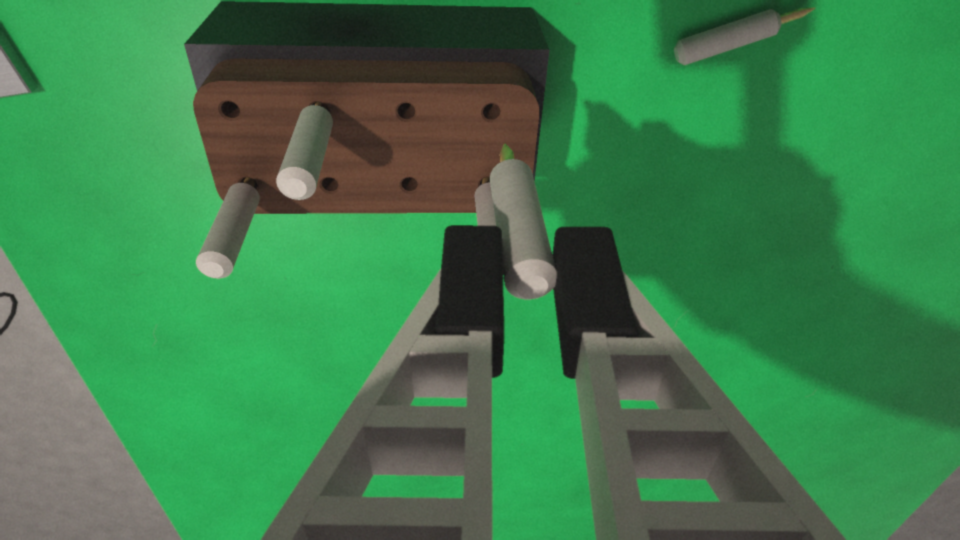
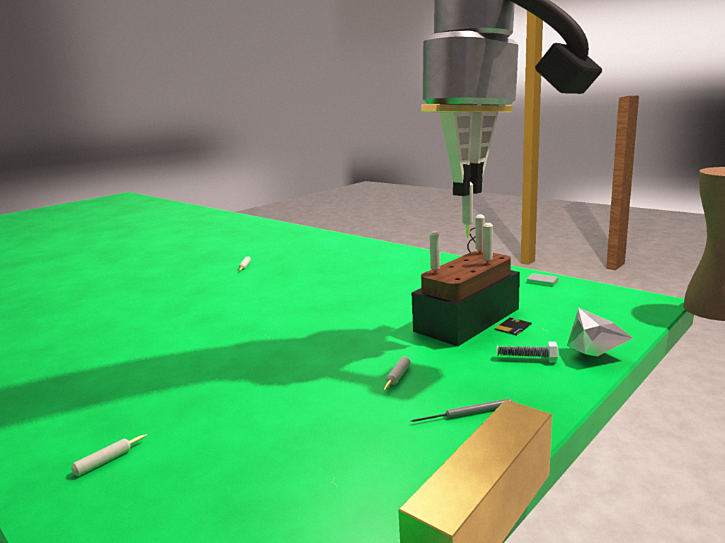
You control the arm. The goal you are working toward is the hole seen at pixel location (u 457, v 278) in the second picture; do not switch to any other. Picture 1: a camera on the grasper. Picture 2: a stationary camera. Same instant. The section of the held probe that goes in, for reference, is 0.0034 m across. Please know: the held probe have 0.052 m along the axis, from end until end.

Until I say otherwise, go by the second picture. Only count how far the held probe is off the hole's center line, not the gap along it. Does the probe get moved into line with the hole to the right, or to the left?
left
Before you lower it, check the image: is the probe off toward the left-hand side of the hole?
No
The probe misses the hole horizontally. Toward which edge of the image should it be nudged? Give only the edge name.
left
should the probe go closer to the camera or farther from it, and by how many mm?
farther from the camera, 6.0 mm
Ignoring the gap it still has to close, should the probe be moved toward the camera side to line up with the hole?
No
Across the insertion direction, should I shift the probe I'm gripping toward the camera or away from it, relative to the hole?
I should shift it away from the camera.
